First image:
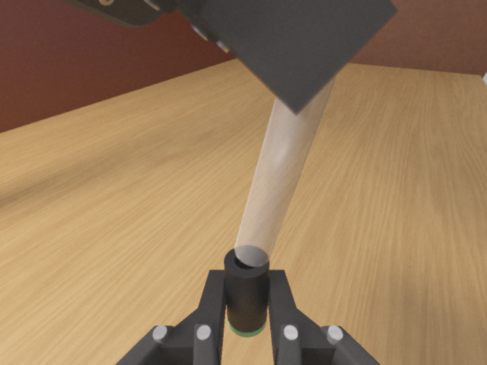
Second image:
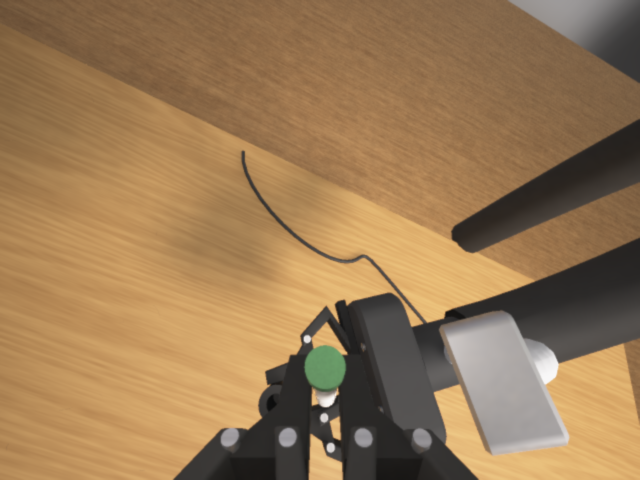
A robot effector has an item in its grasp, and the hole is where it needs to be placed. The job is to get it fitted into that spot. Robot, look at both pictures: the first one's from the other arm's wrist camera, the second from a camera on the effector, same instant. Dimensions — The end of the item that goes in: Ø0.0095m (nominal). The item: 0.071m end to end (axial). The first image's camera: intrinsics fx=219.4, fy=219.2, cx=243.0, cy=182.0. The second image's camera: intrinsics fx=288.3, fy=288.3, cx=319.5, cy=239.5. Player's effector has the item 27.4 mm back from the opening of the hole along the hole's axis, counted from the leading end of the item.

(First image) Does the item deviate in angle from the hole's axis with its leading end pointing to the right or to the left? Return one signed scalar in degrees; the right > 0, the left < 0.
-14

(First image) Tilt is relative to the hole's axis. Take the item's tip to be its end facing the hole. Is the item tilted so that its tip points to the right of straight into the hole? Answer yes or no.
no

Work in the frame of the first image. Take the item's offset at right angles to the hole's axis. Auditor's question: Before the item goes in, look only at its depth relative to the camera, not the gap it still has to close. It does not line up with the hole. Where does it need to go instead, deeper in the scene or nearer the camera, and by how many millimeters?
Deeper in the scene, 27.7 mm

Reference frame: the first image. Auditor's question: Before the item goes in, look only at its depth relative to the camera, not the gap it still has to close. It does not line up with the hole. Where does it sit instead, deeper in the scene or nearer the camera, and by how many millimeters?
Nearer the camera, 27.7 mm
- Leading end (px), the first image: (251, 253)
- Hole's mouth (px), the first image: (246, 260)
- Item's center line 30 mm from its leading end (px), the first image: (286, 143)
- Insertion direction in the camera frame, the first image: [0.01, 0.92, 0.39]
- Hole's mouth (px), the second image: (275, 404)
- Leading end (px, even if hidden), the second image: (325, 395)
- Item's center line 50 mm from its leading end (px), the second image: (325, 378)
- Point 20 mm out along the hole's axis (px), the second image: (271, 411)
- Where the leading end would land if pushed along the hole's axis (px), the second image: (323, 388)
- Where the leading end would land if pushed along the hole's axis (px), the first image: (251, 323)

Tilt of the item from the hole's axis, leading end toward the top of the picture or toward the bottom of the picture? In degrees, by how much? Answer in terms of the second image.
Down, 14°
